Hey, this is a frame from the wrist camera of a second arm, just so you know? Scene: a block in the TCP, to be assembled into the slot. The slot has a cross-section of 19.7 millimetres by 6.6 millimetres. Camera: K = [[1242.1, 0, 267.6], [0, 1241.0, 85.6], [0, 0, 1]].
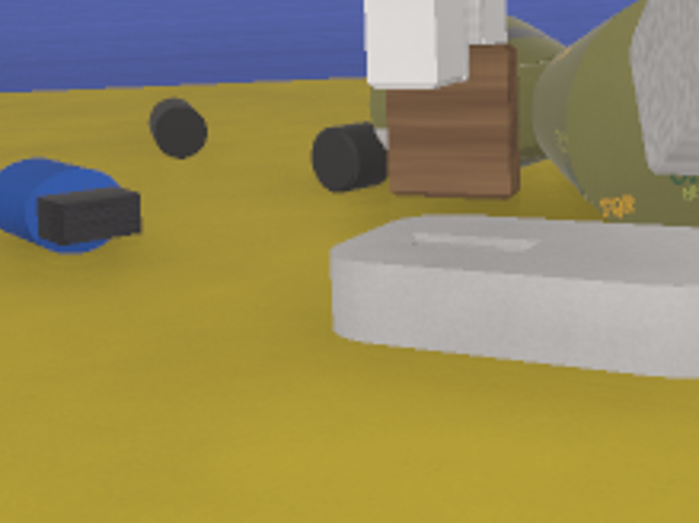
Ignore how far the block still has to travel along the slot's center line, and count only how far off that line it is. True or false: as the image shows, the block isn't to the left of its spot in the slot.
False
